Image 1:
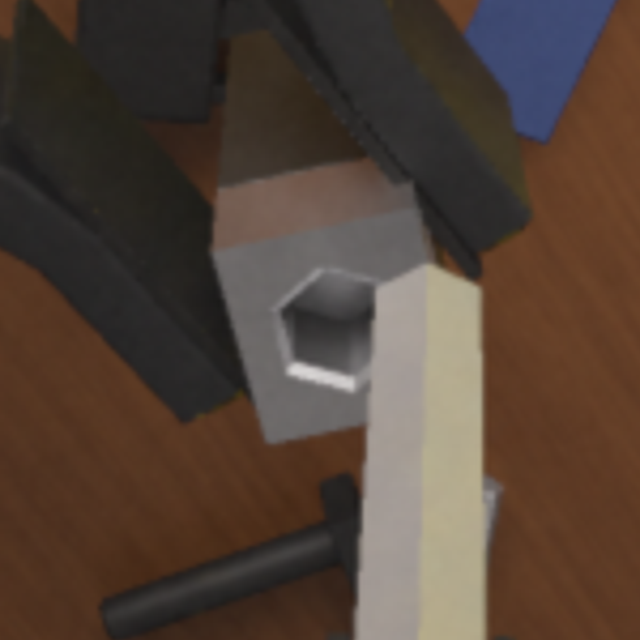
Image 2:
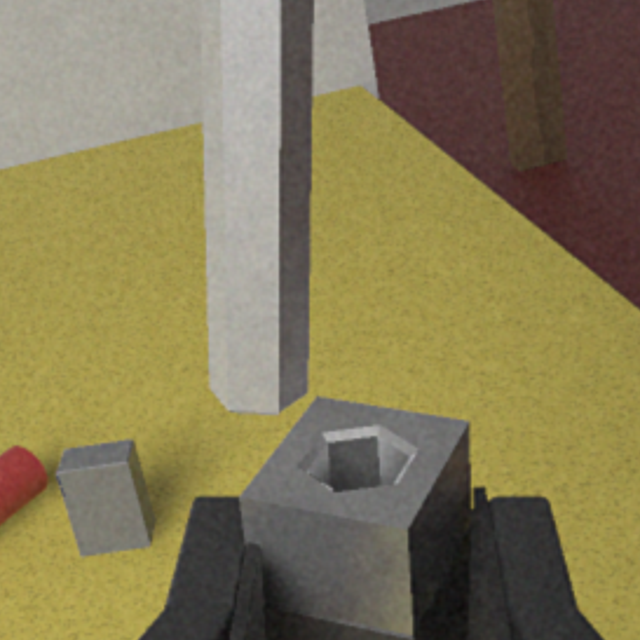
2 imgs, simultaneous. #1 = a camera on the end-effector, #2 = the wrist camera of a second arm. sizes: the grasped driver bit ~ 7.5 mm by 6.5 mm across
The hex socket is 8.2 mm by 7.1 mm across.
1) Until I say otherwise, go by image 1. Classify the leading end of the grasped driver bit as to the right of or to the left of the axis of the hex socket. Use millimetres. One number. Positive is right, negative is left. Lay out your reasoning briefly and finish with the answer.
Tip at [428, 310], hex socket at [339, 328]
Gap along the axis ≈ 6.5 mm
Pushed straight in, it lands at [424, 267]
Its miss has a component of 88.7 px right
Scale that way ≈ 15.2 px/mm
Offset = 88.7 / 15.2 = 5.8 mm
Answer: 5.8
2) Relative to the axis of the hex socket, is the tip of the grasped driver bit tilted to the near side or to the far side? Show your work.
If it were straight, the grasped driver bit would be seen about 26° from end-on
It's seen about 31° from end-on
Its back end leans 31 - 26 = 5° to the far side, so its tip points to the near side
Answer: Near side
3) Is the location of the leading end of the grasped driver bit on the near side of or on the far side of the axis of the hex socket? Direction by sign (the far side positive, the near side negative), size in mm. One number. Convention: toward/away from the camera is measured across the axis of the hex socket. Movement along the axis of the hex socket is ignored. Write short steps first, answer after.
Image 1: tip at [428, 310], hex socket at [339, 328]
Image 2: tip at [258, 395], hex socket at [358, 457]
Let g be the gap along the axis, d the offset away from image 1's camera, and s the offset to the right in image 1
s ≈ 5.8 mm
In image 1 it looks -1.0 mm out along the axis: 0.45 g + 0.89 d - 0.04 s = -1.0
In image 2 it looks 5.2 mm out along the axis: 0.82 g + 0.47 d + 0.32 s = 5.2
Solving: g = 6.4 mm, d = -4.1 mm
Answer: -4.1
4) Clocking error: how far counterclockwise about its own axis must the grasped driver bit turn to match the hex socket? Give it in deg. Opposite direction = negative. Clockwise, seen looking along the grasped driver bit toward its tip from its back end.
11
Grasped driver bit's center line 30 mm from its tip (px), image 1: [422, 604]
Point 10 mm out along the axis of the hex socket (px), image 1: [340, 400]
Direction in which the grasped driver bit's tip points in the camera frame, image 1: [0.01, -0.53, 0.85]
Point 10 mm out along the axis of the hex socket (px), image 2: [350, 346]
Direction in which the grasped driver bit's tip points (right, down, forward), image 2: [-0.03, 0.90, 0.44]
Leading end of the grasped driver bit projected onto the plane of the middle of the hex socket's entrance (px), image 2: [267, 465]
